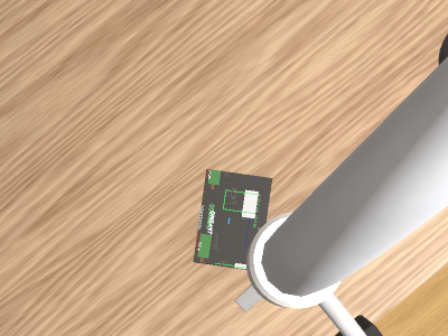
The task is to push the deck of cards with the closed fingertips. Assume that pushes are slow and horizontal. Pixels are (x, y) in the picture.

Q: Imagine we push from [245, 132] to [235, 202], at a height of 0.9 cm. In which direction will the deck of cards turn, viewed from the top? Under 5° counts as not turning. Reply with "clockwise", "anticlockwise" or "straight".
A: straight

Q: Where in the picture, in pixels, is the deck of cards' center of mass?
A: [232, 220]

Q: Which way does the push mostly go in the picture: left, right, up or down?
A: down
